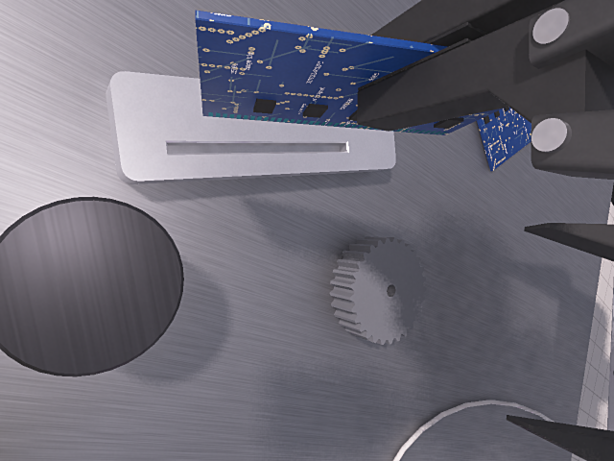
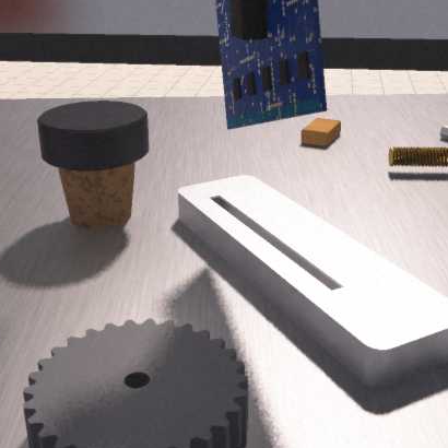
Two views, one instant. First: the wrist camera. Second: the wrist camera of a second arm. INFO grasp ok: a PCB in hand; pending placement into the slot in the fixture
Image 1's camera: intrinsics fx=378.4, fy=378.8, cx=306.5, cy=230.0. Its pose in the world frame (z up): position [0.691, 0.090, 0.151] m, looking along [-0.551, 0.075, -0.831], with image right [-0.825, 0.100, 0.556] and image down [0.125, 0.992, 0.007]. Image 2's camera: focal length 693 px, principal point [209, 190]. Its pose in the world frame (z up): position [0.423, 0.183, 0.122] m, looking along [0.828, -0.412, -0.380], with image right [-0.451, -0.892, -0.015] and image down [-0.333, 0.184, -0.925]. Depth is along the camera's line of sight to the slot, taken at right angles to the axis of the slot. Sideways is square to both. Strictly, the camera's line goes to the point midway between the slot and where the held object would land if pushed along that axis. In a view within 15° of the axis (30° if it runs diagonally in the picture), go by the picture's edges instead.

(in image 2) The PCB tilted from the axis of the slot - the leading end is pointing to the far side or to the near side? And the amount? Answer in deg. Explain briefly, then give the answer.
If it were straight, the PCB would be seen about 73° from end-on
It's seen about 92° from end-on
Its tail end leans 92 - 73 = 19° to the far side, so its leading end points to the near side
=> near side, 19 degrees
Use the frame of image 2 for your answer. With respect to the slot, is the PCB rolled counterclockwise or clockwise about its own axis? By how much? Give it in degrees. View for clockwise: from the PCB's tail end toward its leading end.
clockwise, 8 degrees
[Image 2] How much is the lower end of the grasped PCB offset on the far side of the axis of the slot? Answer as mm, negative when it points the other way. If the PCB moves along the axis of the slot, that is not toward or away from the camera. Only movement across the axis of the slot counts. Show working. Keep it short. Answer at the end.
Image 2: leading end at [269, 121], slot at [267, 236]
Image 1: leading end at [333, 124], slot at [270, 147]
Let g be the gap along the axis, d the offset away from image 2's camera, and s the offset to the right in image 2
s ≈ -0.1 mm
In image 2 it looks 38.1 mm out along the axis: 0.9 g + 0.44 d = 38.1
In image 1 it looks 21.3 mm out along the axis: 0.51 g - 0.57 d + 0.65 s = 21.3
Solving: g = 42.2 mm, d = 0.3 mm
=> +0.3
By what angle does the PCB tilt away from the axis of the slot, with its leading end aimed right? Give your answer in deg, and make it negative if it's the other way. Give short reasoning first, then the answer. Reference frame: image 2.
Leading end at [269, 121]
20 mm back along its center line: [263, 61]
If it were straight, that would be at [270, 62]
The difference has a component of 6.5 px left
At about 3.06 px/mm, that's 6.5 / 3.06 = 2.1 mm
Its tail end leans asin(2.1 / 20) = 6° that way, so its leading end points right
=> +6
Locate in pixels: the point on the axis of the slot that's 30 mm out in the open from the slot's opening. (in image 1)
[312, 132]
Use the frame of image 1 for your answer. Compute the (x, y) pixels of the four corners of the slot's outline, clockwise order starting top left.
[167, 142], [347, 143], [347, 151], [168, 153]
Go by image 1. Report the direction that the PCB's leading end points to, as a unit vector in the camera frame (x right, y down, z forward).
[-0.24, 0.03, 0.97]
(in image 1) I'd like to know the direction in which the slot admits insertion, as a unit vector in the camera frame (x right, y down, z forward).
[-0.56, -0.01, 0.83]
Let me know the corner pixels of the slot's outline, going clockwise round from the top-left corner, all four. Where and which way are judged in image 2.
[210, 197], [218, 195], [342, 286], [332, 289]
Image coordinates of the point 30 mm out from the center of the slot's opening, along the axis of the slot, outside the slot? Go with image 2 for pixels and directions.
[268, 156]
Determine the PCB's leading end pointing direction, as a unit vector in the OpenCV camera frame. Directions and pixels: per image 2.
[0.09, 0.99, 0.05]
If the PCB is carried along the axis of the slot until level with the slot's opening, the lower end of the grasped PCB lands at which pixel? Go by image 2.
[267, 235]
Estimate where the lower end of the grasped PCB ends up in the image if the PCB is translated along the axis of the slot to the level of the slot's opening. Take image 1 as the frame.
[270, 147]
